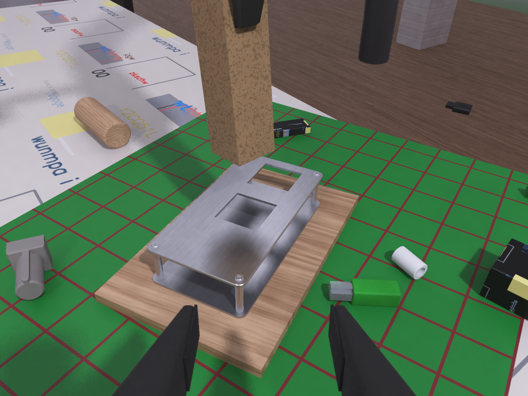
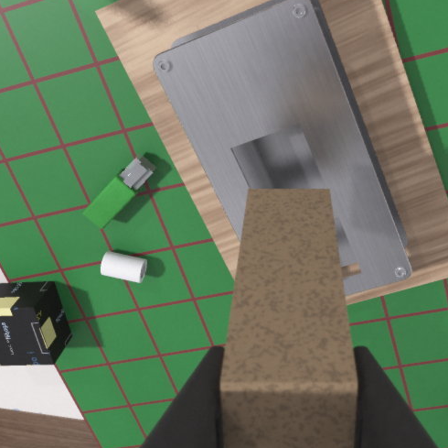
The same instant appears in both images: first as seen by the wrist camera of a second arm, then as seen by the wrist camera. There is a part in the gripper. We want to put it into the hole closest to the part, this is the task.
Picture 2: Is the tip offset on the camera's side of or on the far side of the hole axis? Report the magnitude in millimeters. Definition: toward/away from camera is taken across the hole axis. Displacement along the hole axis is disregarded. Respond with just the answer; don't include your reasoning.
far side, 2.3 mm
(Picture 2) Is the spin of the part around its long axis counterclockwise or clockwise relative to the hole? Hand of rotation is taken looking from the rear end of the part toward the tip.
clockwise
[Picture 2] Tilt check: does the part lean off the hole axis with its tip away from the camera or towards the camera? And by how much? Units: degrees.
away, 2 degrees
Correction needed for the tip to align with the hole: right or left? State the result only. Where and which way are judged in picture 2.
left
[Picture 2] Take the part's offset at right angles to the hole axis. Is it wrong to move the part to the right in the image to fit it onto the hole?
Yes
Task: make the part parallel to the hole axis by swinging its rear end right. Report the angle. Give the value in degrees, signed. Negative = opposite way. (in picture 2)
-6
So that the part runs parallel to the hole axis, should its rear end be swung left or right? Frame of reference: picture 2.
left
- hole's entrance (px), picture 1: [246, 210]
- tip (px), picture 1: [242, 151]
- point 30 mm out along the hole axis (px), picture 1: [246, 176]
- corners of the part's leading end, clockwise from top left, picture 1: [211, 152], [246, 137], [274, 150], [239, 166]
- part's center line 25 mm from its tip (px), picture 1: [239, 117]
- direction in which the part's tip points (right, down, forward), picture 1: [0.06, 0.85, 0.53]
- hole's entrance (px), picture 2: [278, 168]
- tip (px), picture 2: [288, 224]
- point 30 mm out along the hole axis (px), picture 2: [270, 197]
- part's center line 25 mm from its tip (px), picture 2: [288, 257]
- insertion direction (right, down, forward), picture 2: [0.10, -0.44, 0.89]
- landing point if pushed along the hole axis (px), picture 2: [298, 178]
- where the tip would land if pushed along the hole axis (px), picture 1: [243, 202]
